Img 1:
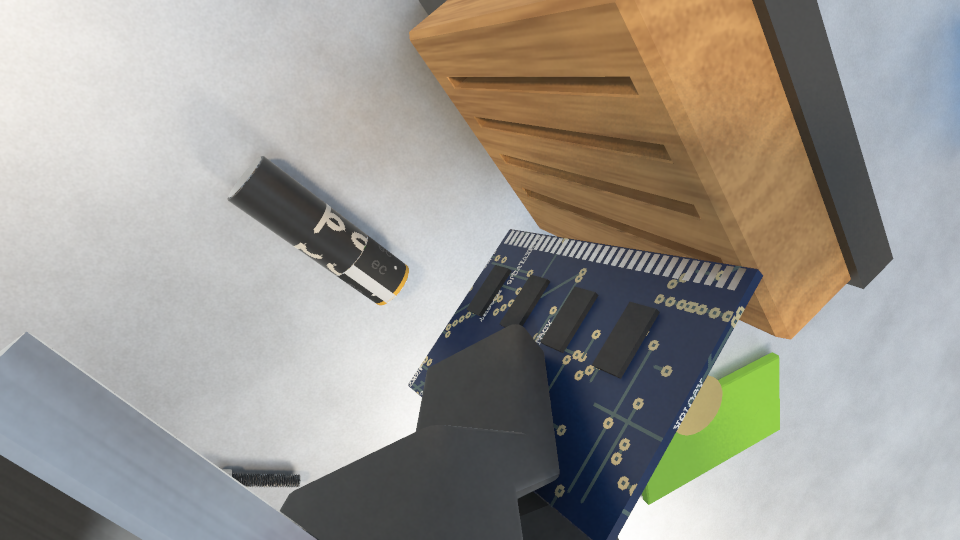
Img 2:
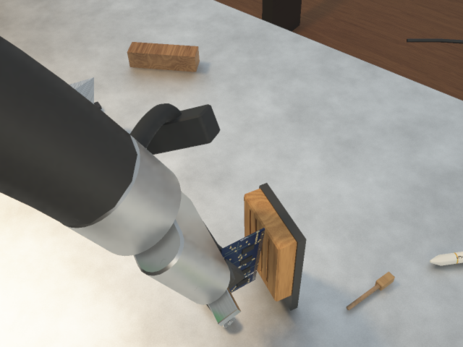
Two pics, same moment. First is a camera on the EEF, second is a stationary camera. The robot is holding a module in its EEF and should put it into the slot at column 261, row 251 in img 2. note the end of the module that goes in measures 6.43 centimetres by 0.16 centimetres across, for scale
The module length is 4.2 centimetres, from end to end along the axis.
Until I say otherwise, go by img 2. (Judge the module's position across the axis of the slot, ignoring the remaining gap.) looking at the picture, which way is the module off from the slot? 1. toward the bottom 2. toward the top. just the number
1

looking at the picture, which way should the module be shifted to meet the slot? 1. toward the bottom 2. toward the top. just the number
2

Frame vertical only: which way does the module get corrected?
Toward the top

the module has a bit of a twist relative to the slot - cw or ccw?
ccw

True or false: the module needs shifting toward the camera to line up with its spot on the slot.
False

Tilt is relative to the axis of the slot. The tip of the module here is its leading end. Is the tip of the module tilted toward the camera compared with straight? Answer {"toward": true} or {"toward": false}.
{"toward": false}

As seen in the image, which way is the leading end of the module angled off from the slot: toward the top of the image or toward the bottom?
top

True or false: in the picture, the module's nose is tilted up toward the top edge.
True
